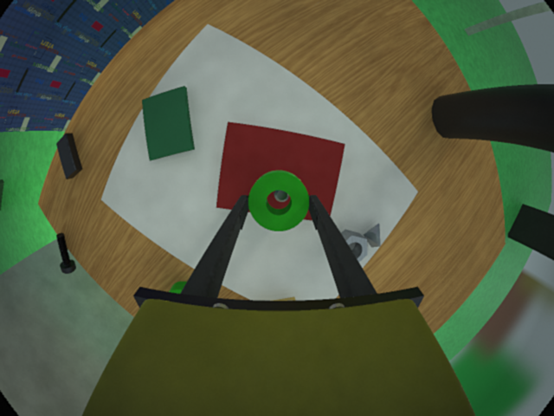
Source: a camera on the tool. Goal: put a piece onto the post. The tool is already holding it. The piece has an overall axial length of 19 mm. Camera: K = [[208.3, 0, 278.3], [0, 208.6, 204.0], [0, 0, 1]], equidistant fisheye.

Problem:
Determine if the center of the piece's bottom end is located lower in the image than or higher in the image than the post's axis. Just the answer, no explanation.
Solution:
lower
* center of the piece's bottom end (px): (278,197)
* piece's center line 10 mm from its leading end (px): (278,200)
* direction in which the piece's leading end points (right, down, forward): [0.00, -0.24, 0.97]
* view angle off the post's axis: 14°
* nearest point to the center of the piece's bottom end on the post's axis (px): (282,196)
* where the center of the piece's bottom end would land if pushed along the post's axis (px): (278,196)
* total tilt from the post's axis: 6°
